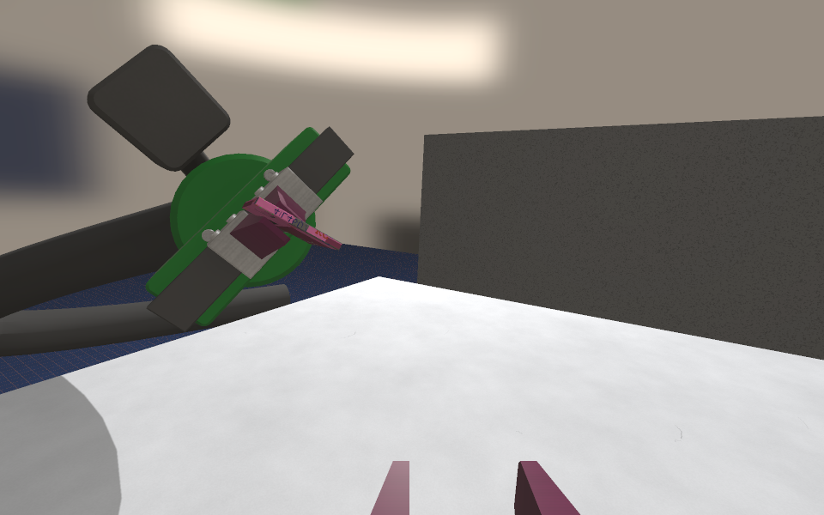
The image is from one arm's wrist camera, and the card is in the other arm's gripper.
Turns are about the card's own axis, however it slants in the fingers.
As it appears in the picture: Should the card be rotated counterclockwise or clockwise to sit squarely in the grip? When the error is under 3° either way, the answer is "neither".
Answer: Clockwise

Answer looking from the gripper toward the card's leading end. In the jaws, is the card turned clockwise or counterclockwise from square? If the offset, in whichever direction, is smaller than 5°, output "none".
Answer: Clockwise
